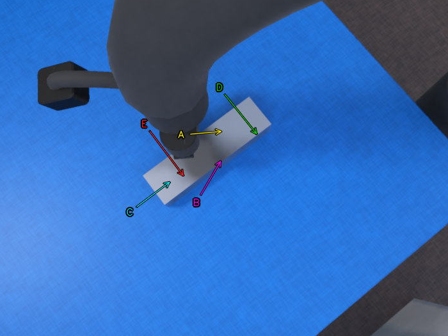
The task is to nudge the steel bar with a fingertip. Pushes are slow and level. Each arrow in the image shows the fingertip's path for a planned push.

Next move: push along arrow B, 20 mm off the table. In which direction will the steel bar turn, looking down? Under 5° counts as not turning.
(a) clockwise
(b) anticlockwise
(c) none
c
